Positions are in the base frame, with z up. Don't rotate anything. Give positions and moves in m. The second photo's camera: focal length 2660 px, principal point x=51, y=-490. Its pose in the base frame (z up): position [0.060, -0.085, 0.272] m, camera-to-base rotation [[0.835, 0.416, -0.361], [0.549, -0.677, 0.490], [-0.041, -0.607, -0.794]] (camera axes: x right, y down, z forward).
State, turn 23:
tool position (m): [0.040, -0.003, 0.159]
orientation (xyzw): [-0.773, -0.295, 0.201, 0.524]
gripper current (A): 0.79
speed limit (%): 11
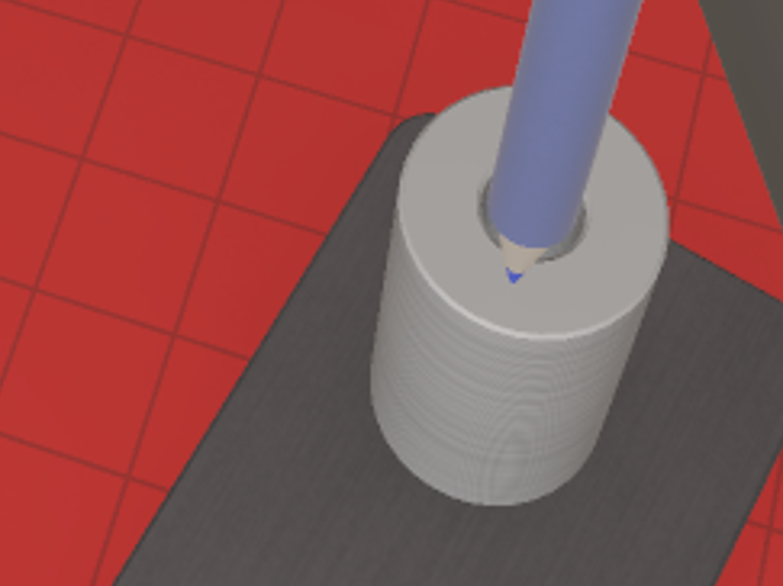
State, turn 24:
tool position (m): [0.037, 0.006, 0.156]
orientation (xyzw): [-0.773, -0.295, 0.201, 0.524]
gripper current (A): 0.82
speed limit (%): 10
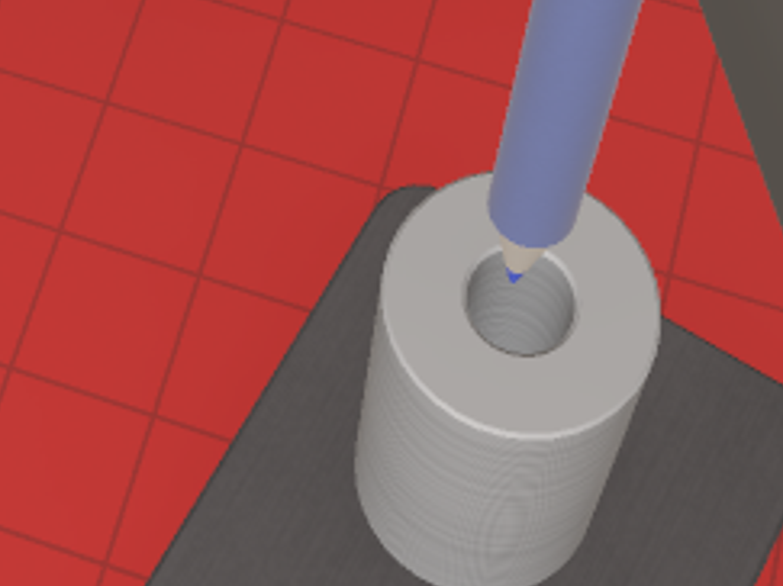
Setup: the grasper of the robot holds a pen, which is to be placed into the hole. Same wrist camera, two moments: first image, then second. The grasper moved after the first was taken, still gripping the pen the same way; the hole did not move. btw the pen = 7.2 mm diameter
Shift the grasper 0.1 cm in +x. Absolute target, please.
[0.038, 0.006, 0.156]
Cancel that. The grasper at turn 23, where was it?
[0.040, -0.003, 0.159]
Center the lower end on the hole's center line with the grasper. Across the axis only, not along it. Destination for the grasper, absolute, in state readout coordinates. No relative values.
[0.038, 0.005, 0.156]
